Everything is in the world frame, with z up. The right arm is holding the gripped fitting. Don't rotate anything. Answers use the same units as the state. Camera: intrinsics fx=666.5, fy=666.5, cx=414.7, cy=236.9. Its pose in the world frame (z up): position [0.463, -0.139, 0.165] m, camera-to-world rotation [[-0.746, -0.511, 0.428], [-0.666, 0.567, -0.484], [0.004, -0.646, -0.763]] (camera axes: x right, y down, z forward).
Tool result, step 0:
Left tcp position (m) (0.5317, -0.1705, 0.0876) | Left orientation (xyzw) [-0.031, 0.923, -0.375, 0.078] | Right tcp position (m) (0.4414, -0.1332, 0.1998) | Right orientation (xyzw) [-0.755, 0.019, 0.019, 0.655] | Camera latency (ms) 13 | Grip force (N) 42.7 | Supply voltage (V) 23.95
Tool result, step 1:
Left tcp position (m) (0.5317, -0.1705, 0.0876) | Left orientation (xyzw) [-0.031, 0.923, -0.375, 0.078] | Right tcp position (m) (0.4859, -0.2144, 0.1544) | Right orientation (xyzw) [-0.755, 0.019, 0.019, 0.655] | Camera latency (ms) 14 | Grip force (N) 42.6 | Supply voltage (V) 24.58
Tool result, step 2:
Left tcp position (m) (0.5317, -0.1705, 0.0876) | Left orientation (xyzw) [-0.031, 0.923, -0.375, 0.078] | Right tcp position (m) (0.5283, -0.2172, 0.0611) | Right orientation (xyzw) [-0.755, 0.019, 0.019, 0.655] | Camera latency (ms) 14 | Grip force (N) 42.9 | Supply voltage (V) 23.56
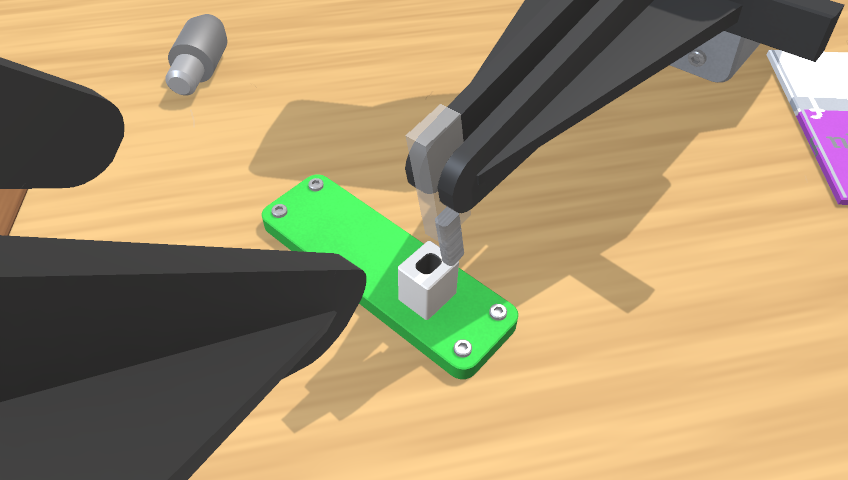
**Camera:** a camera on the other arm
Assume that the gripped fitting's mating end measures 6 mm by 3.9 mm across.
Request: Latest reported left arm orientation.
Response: [-0.031, 0.923, -0.375, 0.078]
